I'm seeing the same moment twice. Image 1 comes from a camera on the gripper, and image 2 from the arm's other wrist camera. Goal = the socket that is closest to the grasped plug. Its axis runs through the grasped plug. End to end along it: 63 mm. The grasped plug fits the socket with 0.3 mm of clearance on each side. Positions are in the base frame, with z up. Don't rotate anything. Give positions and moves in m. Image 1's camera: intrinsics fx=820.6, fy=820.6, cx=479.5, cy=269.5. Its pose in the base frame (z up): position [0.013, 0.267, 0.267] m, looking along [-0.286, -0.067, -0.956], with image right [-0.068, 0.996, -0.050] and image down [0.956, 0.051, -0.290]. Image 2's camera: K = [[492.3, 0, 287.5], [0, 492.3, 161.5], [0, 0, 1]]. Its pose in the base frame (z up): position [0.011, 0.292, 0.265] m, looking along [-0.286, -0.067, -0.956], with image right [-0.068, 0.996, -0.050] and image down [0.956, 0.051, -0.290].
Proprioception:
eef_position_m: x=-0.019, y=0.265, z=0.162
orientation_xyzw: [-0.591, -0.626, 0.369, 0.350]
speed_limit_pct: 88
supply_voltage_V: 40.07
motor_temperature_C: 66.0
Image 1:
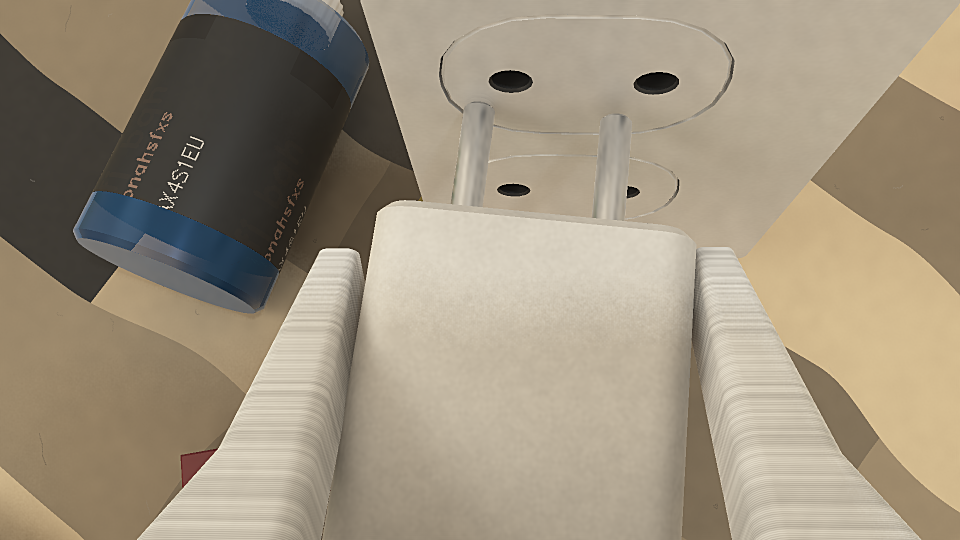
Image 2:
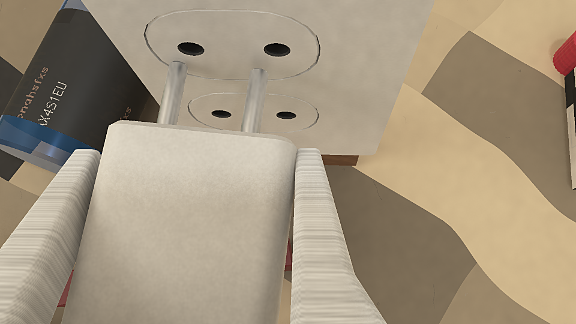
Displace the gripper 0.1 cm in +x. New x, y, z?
x=-0.018, y=0.265, z=0.162
